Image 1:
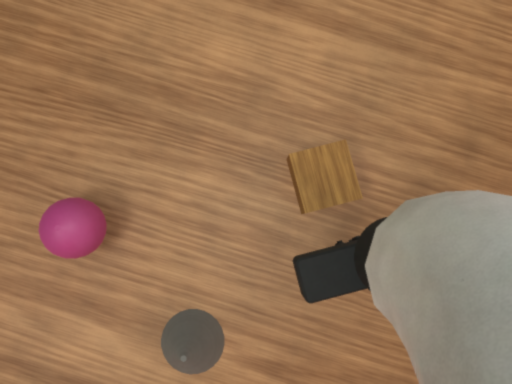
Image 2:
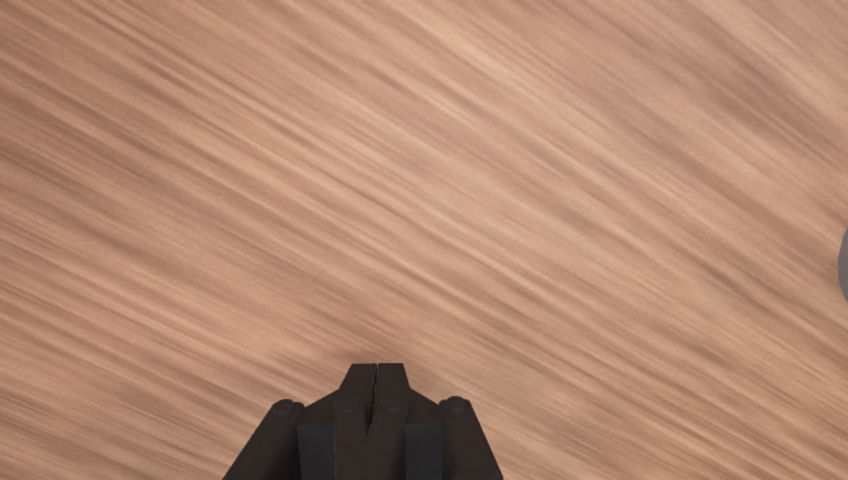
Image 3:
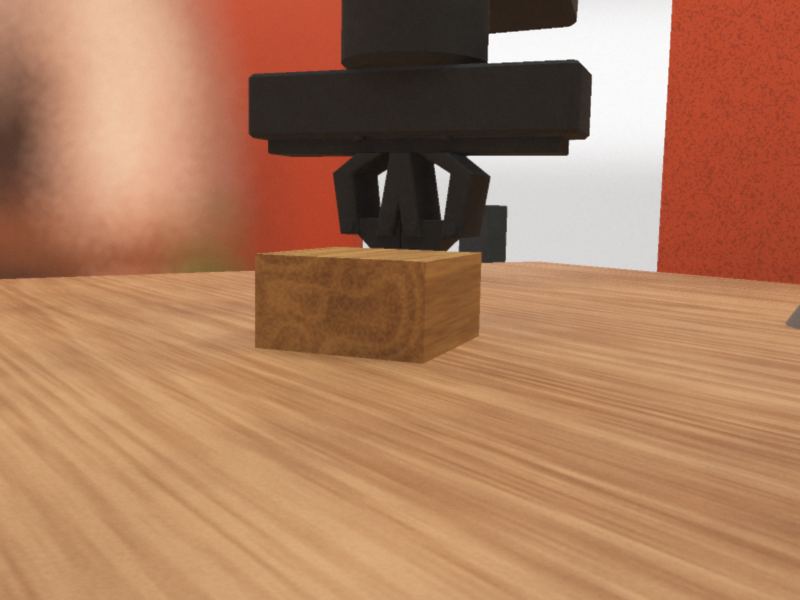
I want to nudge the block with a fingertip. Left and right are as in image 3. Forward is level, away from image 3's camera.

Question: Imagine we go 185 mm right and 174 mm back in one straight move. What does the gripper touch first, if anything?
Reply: The ball
